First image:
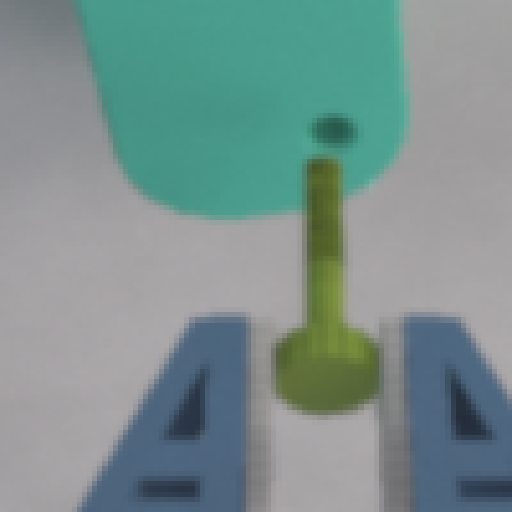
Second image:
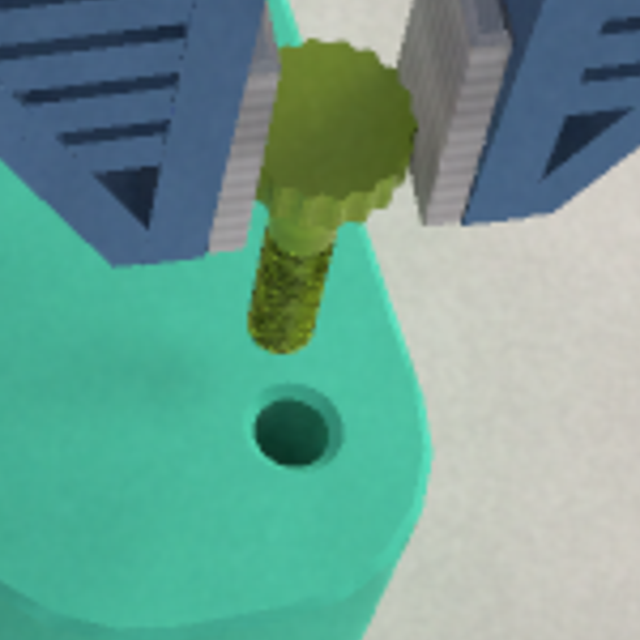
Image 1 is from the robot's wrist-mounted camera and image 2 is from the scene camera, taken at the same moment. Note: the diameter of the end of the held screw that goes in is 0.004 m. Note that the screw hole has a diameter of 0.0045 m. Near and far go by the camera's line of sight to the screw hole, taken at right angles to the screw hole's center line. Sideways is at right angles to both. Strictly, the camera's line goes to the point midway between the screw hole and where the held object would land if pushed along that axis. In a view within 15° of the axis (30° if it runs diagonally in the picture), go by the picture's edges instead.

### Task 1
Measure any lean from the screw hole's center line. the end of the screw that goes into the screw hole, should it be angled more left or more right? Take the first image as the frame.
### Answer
left
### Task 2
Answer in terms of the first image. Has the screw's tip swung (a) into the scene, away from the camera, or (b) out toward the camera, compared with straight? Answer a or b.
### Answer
b
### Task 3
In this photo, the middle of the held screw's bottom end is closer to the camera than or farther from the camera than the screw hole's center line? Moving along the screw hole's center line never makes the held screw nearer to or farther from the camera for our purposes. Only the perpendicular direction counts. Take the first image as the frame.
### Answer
closer
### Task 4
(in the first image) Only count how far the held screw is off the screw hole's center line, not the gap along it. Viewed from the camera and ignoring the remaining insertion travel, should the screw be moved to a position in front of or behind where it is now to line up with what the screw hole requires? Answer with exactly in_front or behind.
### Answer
behind
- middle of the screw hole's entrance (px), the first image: (330, 135)
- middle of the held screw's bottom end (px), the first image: (323, 167)
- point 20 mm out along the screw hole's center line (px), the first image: (352, 283)
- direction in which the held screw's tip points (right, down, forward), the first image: [0.00, -0.72, 0.70]
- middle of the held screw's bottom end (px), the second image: (280, 324)
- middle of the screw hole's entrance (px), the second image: (293, 427)
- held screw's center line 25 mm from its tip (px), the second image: (324, 126)
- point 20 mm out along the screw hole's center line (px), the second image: (358, 266)
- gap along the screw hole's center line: 7.4 mm
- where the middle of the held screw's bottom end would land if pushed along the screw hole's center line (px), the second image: (258, 383)
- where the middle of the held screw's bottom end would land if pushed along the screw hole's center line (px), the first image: (315, 115)
